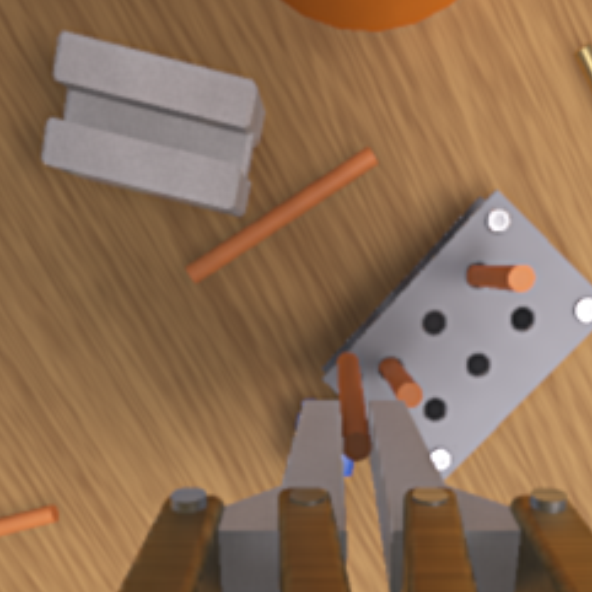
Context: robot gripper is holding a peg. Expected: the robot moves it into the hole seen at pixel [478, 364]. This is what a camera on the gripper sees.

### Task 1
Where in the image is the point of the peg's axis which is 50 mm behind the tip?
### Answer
[354, 427]
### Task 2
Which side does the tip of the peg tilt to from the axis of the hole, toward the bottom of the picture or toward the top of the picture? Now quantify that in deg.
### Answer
up, 7 deg
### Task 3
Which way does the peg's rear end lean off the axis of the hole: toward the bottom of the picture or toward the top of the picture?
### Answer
down
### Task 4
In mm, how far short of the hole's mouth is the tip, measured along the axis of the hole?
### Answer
Can't tell exactly when looking along the axis: about 5 to 26 mm. A side view would settle it.
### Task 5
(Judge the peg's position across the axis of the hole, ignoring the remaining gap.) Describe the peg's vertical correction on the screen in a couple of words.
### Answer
Move it down
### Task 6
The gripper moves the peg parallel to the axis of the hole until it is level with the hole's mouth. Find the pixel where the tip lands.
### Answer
[346, 358]
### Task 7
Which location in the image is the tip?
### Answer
[347, 362]
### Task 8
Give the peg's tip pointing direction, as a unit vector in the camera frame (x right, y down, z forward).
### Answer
[0.00, -0.35, 0.94]
